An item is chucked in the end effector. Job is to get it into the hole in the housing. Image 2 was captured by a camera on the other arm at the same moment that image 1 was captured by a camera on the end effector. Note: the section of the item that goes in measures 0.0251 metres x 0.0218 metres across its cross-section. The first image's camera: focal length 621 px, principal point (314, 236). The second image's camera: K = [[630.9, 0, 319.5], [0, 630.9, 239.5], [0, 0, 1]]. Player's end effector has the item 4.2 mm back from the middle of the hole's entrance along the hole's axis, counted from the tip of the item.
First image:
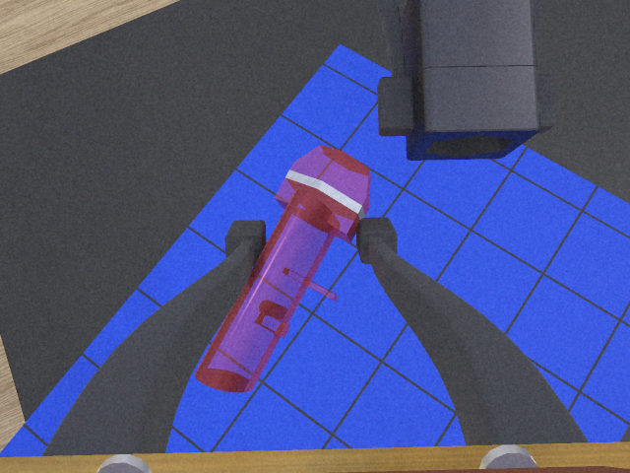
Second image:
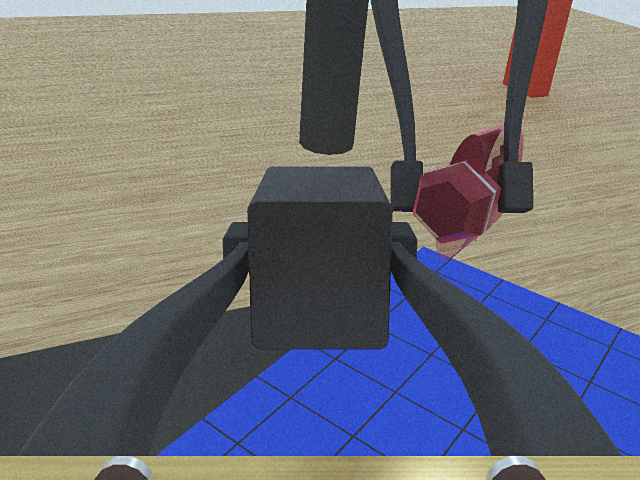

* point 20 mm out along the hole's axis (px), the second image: (319, 209)

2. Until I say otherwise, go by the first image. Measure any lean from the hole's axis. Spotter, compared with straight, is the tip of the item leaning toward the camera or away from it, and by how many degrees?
Away from the camera, 5.9°

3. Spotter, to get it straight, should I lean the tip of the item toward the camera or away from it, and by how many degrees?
Toward the camera, 5.9°
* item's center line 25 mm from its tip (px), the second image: (467, 194)
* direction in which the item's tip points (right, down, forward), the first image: [0.47, -0.87, 0.10]
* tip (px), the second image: (441, 209)

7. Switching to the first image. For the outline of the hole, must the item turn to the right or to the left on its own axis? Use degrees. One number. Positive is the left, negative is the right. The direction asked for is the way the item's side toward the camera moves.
-10.3

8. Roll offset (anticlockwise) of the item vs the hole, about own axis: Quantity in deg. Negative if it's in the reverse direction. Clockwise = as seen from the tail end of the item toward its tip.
10.3
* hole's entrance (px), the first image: (468, 146)
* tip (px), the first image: (345, 161)
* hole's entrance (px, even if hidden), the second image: (319, 225)
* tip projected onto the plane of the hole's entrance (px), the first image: (345, 146)
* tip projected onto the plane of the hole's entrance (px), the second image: (444, 213)

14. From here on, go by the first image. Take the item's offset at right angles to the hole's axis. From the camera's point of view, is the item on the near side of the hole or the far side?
The near side.

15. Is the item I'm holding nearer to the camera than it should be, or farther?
It's nearer than it should be.
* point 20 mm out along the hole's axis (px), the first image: (471, 217)
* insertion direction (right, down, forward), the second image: [0.00, 0.27, -0.96]
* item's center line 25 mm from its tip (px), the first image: (302, 241)
